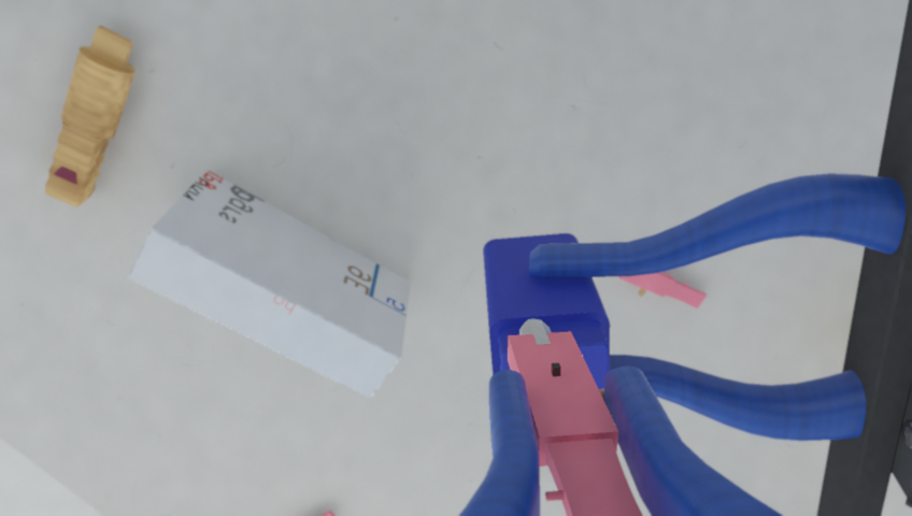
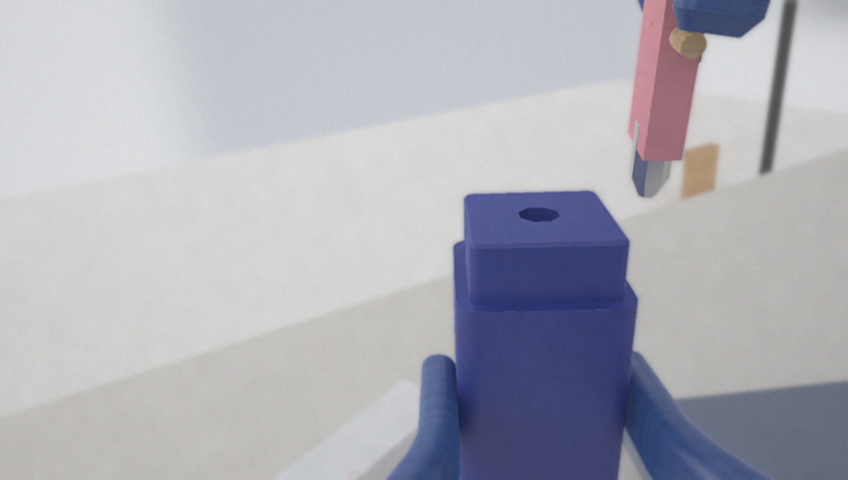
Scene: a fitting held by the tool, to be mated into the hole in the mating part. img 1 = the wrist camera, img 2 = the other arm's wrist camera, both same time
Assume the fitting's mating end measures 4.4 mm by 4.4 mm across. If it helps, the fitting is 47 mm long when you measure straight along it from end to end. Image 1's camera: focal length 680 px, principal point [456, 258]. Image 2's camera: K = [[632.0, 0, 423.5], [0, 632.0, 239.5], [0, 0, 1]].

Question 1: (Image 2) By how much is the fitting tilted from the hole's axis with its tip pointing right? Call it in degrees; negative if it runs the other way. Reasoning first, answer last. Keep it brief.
Tip at [645, 194]
20 mm back along its center line: [671, 26]
If it were straight, that would be at [664, 23]
The difference has a component of 5.4 px right
At about 9.72 px/mm, that's 5.4 / 9.72 = 0.6 mm
Its rear end leans asin(0.6 / 20) = 2° that way, so its tip points left
Answer: -2
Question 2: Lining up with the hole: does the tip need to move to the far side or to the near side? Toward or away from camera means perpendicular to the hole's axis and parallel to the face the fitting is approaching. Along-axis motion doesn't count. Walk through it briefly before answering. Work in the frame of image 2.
Image 2: tip at [645, 194], hole at [538, 214]
Image 1: tip at [531, 324], hole at [556, 391]
Let g be the gap along the axis, d the offset away from image 2's camera, and s the offset to the right in image 2
s ≈ 12.3 mm
In image 2 it looks 2.8 mm out along the axis: 0.93 g + 0.36 d - 0.03 s = 2.8
In image 1 it looks -1.6 mm across the axis (right is positive): -0.93 d + 0.38 s = -1.6
Solving: g = 0.8 mm, d = 6.7 mm
Answer: Near side
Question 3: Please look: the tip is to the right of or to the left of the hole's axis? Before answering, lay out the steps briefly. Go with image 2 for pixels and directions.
Tip at [645, 194], hole at [538, 214]
Gap along the axis ≈ 0.8 mm
Pushed straight in, it lands at [645, 201]
Its miss has a component of 105.1 px right
Scale that way ≈ 8.51 px/mm
Offset = 105.1 / 8.51 = 12.4 mm
Answer: Right
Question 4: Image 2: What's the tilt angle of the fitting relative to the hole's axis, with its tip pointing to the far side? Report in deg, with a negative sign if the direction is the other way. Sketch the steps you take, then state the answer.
Tip at [645, 194]
20 mm back along its center line: [671, 26]
If it were straight, that would be at [664, 23]
The difference has a component of 2.0 px to the near side
At about 1.09 px/mm, that's 2.0 / 1.09 = 1.8 mm
Its rear end leans asin(1.8 / 20) = 5° that way, so its tip points to the far side
Answer: 5
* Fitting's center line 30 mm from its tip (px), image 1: [580, 455]
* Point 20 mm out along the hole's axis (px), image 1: [575, 479]
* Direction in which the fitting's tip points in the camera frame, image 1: [-0.09, -0.41, 0.91]
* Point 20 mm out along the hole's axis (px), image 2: [545, 39]
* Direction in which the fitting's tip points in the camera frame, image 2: [0.03, 0.88, 0.48]
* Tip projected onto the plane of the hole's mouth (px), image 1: [530, 321]
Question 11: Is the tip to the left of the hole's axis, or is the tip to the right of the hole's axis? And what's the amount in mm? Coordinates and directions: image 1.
Left, 1.8 mm
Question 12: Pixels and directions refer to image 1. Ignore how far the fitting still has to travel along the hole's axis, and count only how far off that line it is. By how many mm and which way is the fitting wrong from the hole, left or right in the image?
1.8 mm left
